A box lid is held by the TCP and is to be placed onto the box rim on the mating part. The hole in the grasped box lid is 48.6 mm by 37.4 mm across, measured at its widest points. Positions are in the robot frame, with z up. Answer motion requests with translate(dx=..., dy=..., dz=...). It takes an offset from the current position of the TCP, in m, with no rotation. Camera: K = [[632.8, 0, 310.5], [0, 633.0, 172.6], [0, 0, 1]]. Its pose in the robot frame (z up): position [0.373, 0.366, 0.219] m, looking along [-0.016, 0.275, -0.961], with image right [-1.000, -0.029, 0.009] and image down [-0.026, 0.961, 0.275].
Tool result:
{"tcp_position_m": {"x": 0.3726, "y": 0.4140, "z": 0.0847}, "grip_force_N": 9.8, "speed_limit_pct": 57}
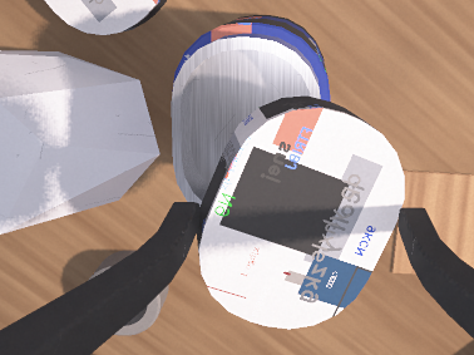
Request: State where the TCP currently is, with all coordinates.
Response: {"x": 0.3726, "y": 0.4140, "z": 0.0847}
